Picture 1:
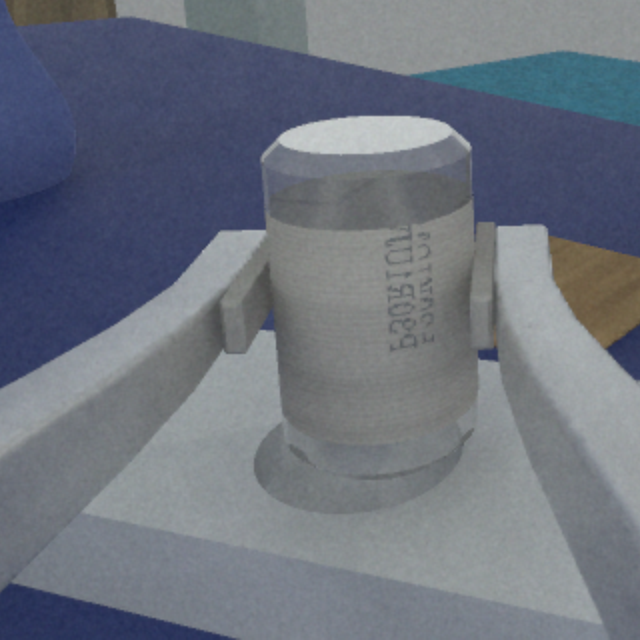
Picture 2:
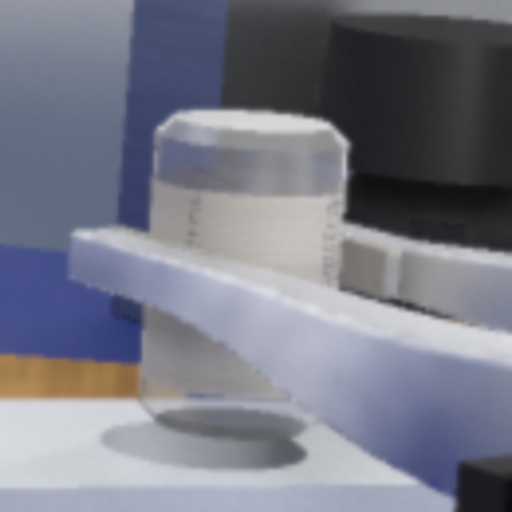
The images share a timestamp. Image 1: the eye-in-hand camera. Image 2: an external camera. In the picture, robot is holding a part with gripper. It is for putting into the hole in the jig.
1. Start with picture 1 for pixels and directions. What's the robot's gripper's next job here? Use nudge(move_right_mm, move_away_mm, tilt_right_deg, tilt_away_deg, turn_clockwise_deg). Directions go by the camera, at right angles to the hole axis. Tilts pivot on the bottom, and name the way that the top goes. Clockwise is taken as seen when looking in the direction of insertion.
nudge(-2.9, 1.9, 0, -1, 0)
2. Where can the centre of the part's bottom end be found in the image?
(383, 433)
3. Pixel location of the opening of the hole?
(360, 447)
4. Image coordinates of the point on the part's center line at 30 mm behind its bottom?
(370, 193)
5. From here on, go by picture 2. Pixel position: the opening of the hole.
(203, 445)
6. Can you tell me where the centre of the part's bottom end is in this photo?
(232, 423)
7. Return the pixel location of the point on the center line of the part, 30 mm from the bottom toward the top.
(249, 178)
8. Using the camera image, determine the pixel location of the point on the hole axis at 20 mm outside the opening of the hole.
(216, 283)
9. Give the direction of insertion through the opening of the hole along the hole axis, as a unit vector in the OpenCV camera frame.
[-0.07, 0.99, 0.16]
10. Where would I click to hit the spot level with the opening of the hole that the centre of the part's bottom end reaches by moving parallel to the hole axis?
(230, 445)
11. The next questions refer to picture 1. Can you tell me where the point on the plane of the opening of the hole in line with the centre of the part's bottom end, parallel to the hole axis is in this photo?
(384, 453)
